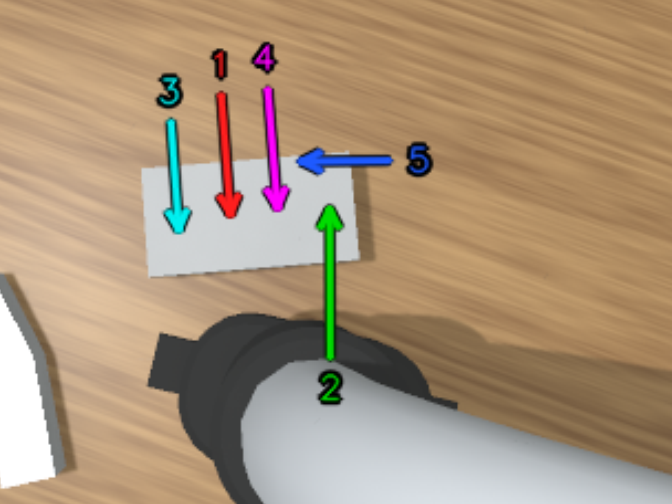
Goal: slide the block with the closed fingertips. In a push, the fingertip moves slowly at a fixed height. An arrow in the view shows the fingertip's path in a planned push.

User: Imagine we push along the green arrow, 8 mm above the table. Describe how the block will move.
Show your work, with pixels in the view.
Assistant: The push goes from (330, 357) to (329, 209).
In the view, it goes mostly up.
The center of mass is at (250, 216).
The push's line passes right of the center of mass.
Pushing up, right of the center of mass, turns it counterclockwise.
Answer: It slides, and turns counterclockwise by about 30° (seen from above).
